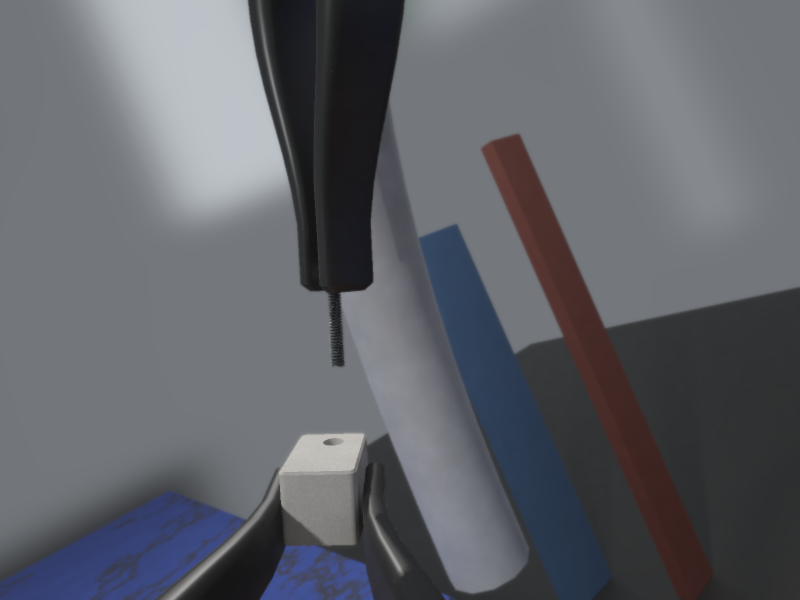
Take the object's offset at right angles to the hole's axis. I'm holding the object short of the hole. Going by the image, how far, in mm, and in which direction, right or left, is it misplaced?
2 mm, right

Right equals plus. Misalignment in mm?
2 mm

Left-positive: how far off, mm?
-2 mm

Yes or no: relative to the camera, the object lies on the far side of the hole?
Yes

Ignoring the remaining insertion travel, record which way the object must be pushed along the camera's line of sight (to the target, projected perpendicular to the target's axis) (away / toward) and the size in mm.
Toward, 2 mm

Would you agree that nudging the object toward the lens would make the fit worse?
No
